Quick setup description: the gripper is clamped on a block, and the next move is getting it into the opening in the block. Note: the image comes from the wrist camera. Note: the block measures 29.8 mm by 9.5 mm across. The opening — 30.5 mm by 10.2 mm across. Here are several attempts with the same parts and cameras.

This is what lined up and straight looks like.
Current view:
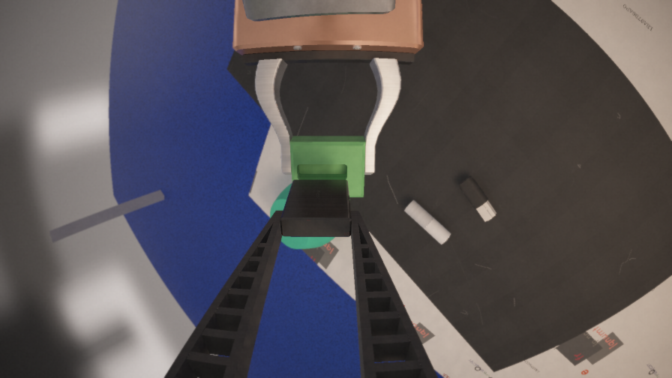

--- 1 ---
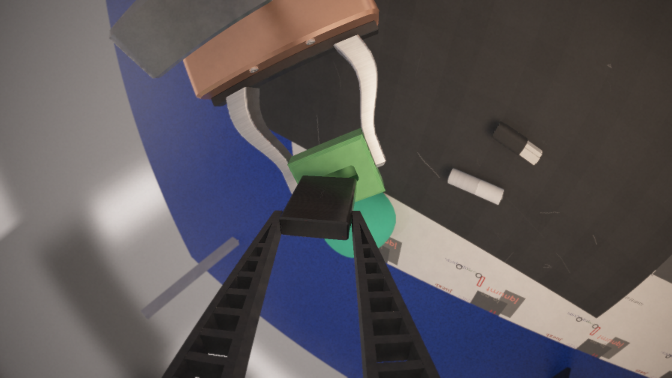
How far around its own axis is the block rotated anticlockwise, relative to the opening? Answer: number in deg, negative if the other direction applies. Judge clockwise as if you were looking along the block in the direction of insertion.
-24
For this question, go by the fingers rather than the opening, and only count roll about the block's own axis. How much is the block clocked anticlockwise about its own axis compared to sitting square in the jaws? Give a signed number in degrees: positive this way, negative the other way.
0
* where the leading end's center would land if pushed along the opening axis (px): (329, 178)
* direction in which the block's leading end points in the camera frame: [0.14, -0.46, 0.88]

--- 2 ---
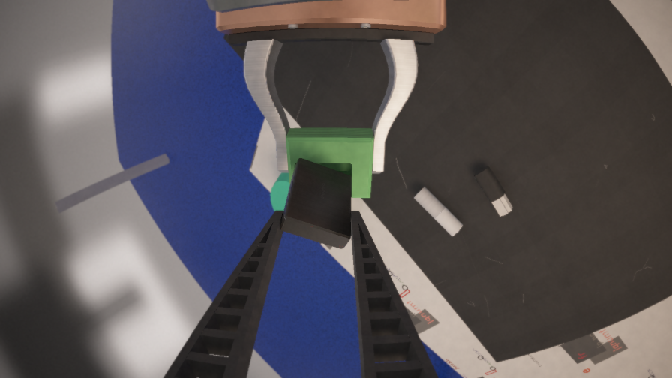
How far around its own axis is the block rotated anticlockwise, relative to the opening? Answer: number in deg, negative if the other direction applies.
-23
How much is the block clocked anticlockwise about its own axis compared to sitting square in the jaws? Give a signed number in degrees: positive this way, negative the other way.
-23
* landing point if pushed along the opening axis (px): (323, 171)
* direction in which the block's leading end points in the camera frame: [0.05, -0.65, 0.76]

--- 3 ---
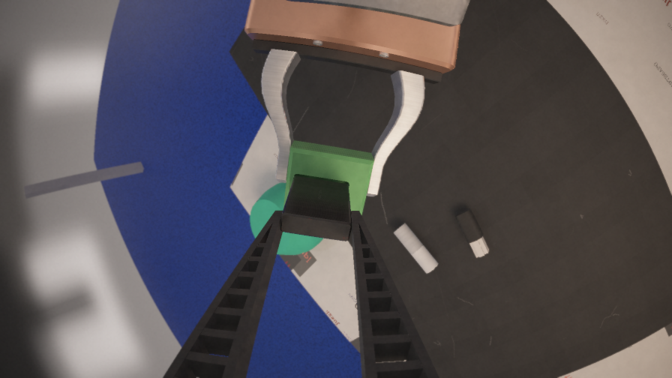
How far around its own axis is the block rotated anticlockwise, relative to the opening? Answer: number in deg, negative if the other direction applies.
0
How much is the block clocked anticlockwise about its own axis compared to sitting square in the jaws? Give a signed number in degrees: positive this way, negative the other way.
-10
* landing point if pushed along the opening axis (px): (320, 186)
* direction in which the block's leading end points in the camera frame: [0.00, -0.41, 0.91]

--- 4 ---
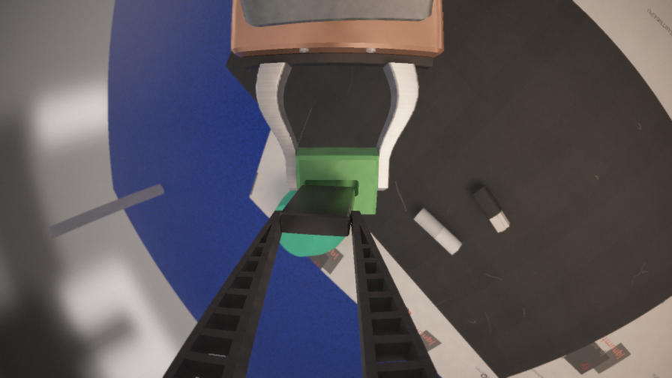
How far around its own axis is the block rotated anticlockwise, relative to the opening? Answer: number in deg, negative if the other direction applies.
0
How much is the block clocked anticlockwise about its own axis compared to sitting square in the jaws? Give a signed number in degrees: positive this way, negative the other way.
0
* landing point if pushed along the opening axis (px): (327, 190)
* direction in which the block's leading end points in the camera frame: [0.11, -0.29, 0.95]
